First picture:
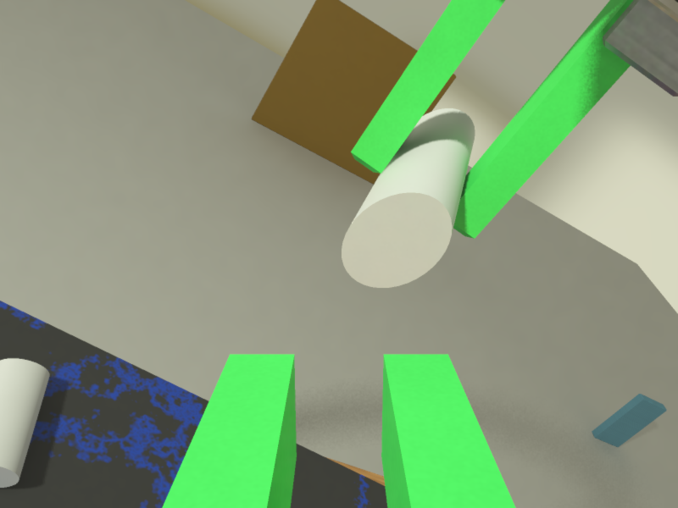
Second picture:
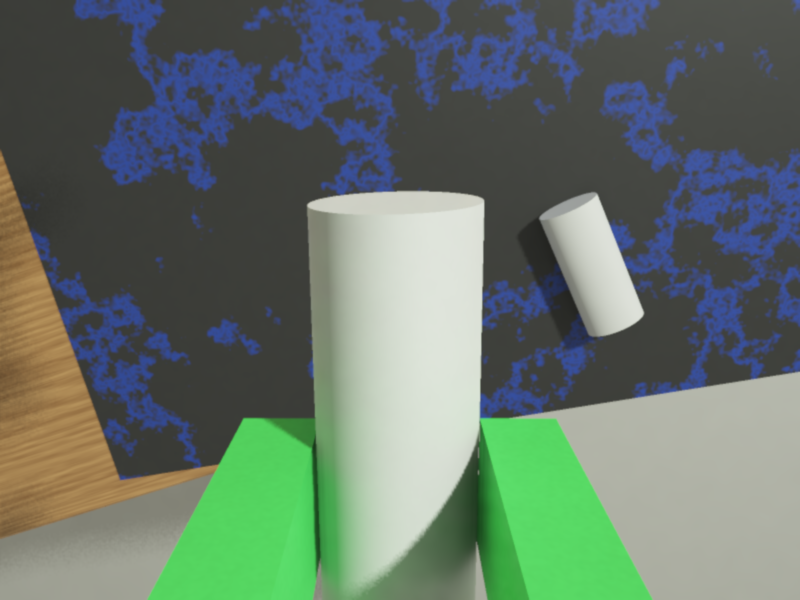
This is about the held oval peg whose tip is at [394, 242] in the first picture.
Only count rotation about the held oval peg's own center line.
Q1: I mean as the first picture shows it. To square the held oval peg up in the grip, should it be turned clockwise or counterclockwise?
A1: Counterclockwise

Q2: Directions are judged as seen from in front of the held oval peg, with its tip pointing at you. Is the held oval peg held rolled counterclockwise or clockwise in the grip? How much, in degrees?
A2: 12 degrees clockwise

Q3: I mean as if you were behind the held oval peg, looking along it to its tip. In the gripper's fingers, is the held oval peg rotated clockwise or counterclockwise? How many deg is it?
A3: 12 degrees counterclockwise

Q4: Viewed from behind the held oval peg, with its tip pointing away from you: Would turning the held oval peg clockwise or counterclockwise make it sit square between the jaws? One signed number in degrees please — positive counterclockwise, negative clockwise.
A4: -12
